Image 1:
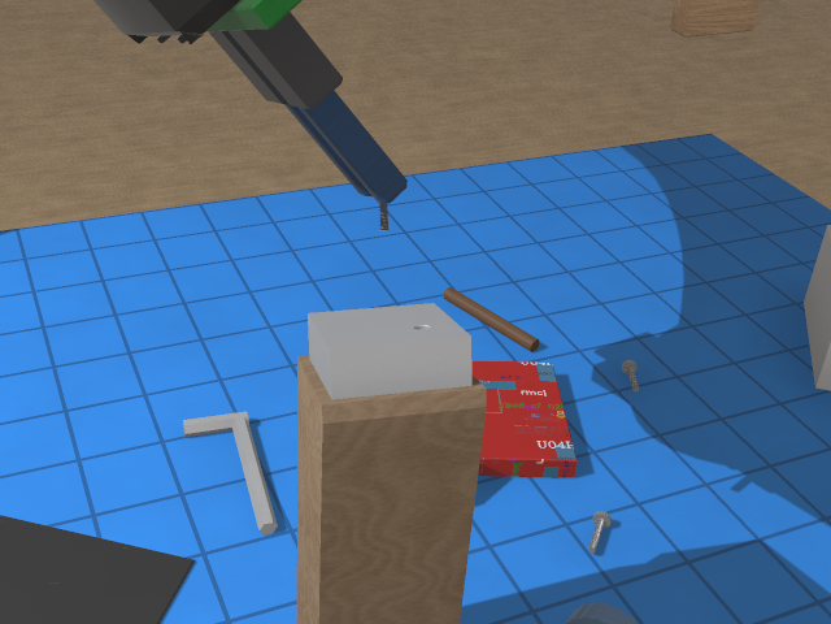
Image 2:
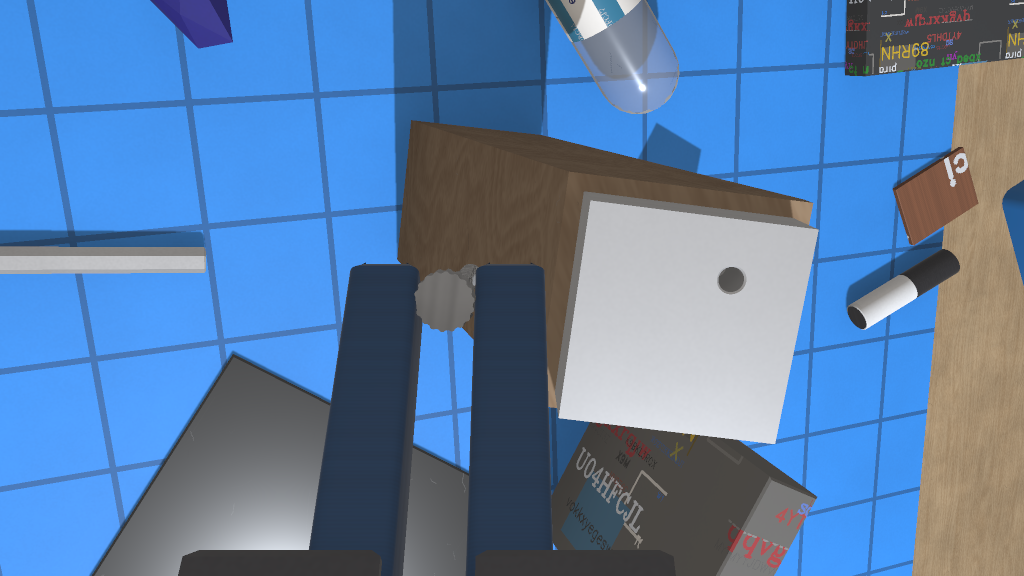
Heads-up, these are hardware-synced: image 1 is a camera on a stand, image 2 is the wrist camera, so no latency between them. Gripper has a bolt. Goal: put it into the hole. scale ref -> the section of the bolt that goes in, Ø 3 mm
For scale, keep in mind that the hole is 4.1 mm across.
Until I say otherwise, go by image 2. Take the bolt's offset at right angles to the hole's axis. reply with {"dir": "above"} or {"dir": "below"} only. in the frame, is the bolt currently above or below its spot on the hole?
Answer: {"dir": "above"}

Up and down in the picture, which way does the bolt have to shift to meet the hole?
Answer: Down
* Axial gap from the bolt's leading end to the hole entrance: 18.5 mm
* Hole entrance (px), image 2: [731, 279]
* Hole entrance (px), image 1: [422, 327]

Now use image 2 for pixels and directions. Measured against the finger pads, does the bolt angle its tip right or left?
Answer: Right
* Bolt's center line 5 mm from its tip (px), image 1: [383, 213]

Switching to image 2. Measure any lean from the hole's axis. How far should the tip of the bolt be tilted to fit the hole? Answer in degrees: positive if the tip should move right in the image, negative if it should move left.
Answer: -7°

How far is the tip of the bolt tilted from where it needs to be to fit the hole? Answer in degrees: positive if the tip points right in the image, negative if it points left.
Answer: +7°
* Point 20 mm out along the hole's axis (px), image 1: [420, 251]
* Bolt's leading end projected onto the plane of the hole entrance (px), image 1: [386, 292]
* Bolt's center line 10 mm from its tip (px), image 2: [458, 287]

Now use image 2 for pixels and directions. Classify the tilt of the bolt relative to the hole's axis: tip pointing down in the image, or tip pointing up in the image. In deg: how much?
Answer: Down, 2 degrees

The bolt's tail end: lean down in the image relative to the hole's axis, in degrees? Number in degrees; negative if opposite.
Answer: -2
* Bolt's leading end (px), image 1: [384, 230]
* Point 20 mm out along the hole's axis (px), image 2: [766, 310]
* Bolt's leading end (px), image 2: [471, 274]
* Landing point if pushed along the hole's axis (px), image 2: [476, 250]

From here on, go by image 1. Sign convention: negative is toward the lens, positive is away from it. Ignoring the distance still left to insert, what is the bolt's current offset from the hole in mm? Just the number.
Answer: 39.4

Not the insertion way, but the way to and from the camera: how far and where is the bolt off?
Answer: 39.4 mm too far from the camera
